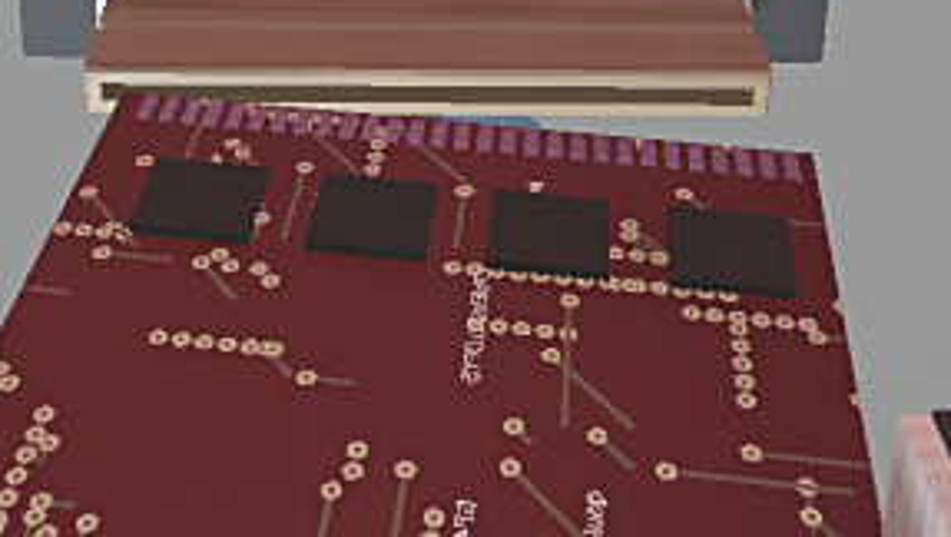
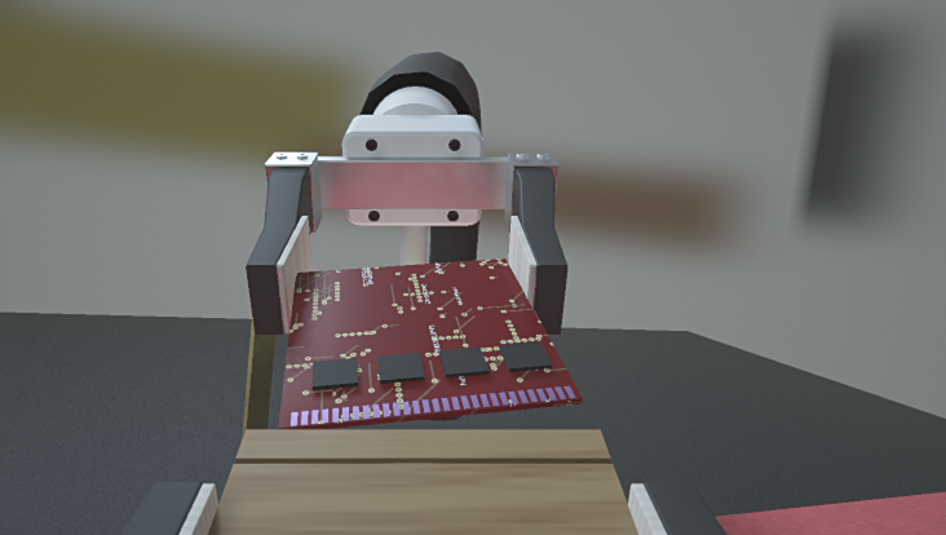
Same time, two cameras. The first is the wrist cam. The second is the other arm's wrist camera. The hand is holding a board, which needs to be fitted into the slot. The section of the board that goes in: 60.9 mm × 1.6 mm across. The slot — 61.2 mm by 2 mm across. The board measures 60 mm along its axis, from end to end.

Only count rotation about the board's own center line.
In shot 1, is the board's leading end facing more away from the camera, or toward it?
Away
